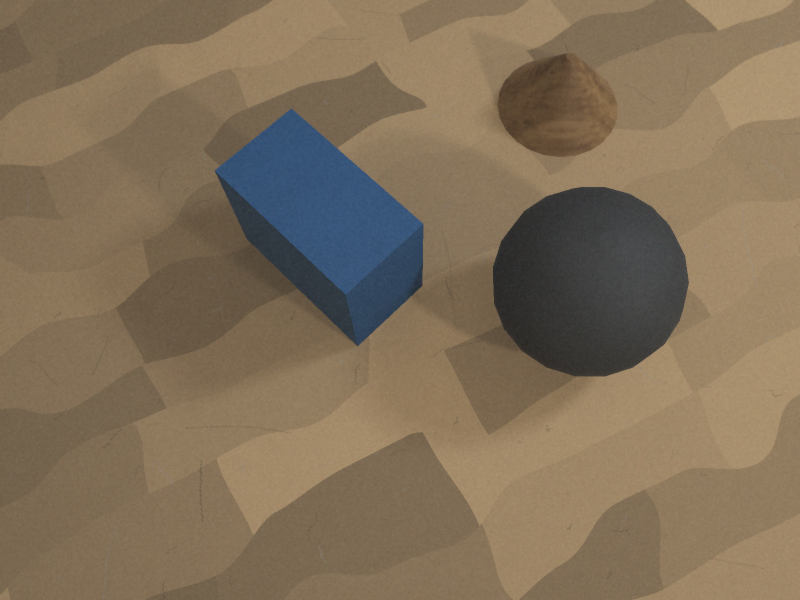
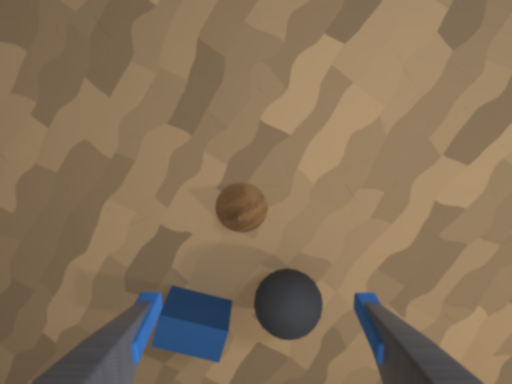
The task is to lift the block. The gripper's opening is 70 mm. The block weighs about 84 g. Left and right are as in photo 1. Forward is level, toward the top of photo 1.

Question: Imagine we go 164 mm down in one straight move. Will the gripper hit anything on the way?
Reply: No
